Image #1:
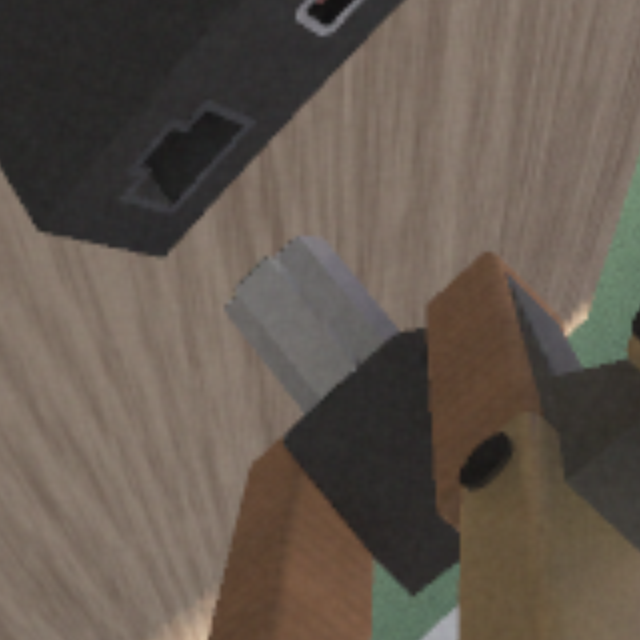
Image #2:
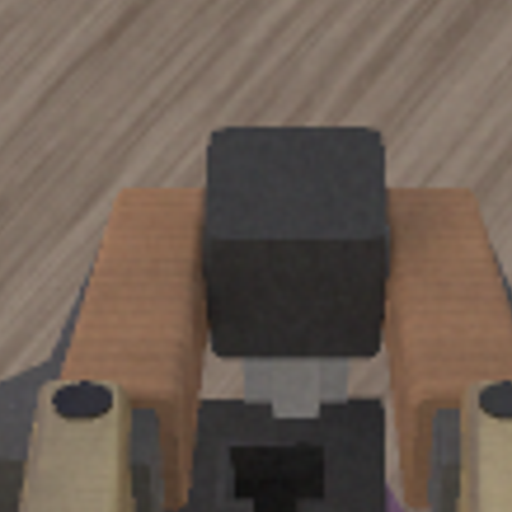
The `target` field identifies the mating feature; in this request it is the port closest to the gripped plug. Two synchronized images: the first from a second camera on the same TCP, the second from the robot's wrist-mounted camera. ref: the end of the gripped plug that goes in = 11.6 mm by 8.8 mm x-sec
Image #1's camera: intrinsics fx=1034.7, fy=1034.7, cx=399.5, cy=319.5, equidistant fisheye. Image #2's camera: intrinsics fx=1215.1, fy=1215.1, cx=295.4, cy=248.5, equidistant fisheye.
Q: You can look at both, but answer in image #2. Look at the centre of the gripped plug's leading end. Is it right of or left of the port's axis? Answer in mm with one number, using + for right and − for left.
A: +3.9

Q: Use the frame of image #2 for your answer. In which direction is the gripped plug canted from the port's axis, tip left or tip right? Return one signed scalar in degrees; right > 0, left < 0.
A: -3

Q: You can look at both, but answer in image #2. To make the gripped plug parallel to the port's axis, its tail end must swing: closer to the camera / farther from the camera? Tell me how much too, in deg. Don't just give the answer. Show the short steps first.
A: Tip at [295, 376]
30 mm back along its center line: [295, 219]
If it were straight, that would be at [286, 263]
The difference has a component of 45.1 px farther from the camera
At about 9.48 px/mm, that's 45.1 / 9.48 = 4.8 mm
Its tail end leans asin(4.8 / 30) = 9° that way, so its tip points closer to the camera
Final answer: 9° closer

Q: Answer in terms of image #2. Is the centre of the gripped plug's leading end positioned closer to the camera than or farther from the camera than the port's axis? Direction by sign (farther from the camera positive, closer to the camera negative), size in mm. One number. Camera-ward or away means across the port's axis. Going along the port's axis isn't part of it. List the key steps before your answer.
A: Image #2: tip at [295, 376], port at [275, 472]
Image #1: tip at [272, 271], port at [188, 159]
Let g be the gap along the axis, d the offset away from image #2's camera, and s the offset to the right in image #2
s ≈ 3.9 mm
In image #2 it looks 10.5 mm out along the axis: 0.28 g + 0.96 d - 0.04 s = 10.5
In image #1 it looks 14.9 mm out along the axis: 0.83 g + 0.5 d + 0.25 s = 14.9
Solving: g = 12.2 mm, d = 7.5 mm
Final answer: +7.5

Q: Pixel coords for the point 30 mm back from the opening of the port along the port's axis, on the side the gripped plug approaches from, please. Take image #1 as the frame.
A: [351, 376]

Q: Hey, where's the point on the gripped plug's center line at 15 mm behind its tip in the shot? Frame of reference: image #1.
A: [359, 380]

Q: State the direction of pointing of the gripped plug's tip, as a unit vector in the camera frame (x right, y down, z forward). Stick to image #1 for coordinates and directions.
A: [-0.63, -0.76, 0.18]

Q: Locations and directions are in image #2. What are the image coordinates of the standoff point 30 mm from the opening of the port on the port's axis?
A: [261, 389]

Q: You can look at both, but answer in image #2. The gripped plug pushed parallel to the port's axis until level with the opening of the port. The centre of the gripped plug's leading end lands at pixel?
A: [298, 410]

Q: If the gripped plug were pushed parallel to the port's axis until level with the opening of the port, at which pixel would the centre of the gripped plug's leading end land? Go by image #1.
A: [213, 193]

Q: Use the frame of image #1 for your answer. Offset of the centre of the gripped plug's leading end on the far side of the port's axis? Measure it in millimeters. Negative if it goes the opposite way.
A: +8.5

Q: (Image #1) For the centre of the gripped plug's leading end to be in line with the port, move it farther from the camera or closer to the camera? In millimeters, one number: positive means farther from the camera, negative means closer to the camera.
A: -8.5

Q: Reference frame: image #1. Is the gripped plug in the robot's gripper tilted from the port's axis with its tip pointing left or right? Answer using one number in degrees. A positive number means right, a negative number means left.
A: -2
